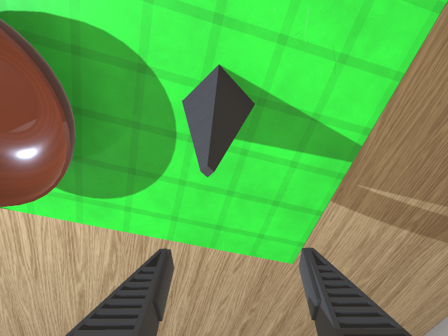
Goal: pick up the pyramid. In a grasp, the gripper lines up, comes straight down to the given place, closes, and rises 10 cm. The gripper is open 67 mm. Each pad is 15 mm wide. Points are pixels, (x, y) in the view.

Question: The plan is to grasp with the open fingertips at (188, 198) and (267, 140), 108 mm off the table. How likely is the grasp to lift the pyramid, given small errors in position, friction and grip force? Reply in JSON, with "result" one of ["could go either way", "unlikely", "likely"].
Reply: {"result": "could go either way"}
